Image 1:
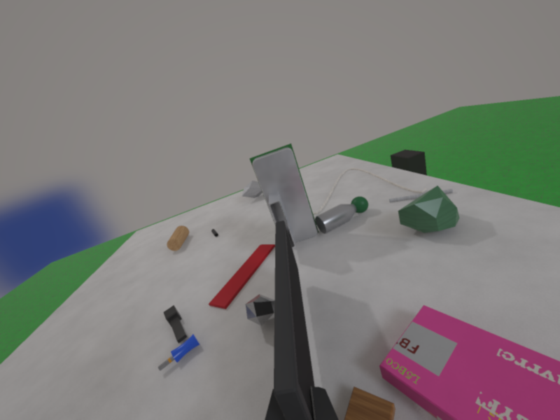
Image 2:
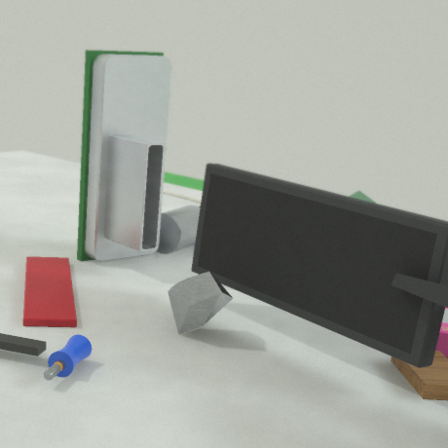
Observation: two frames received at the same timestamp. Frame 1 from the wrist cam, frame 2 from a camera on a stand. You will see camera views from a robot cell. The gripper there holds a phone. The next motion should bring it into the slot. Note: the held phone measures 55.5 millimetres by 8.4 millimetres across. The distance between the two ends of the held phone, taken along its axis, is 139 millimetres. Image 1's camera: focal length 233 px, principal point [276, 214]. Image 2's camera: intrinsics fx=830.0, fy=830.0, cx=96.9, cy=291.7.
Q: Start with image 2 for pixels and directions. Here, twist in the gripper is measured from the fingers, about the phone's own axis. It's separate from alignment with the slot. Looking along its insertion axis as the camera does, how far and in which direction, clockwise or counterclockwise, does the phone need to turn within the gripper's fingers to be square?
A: It needs to turn 15° clockwise in the fingers.
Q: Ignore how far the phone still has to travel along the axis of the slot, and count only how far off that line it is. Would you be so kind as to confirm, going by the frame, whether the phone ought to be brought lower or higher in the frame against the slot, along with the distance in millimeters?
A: Higher, 2 mm
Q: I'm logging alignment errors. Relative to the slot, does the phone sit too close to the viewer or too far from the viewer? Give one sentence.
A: It sits too far from the viewer.
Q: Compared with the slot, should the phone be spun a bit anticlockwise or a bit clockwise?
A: anticlockwise
